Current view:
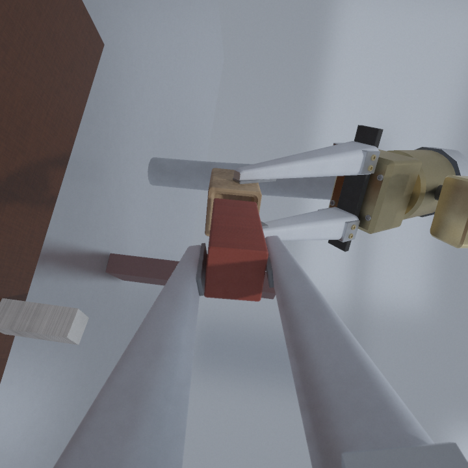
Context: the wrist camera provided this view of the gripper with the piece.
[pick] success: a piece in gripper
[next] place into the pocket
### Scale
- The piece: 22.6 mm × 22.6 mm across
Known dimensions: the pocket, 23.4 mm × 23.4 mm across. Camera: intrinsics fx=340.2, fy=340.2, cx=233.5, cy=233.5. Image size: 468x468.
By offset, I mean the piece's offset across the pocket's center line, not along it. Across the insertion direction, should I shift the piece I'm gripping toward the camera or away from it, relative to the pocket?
I should shift it away from the camera.
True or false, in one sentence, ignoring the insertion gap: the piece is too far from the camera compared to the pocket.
False, it is not too far from the camera.
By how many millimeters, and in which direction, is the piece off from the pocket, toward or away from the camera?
4.6 mm toward the camera
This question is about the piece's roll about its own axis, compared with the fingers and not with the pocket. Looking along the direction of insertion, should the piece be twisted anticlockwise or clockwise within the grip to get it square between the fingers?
anticlockwise
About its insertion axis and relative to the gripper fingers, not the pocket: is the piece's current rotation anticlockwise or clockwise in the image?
clockwise
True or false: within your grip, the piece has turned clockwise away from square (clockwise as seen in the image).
True
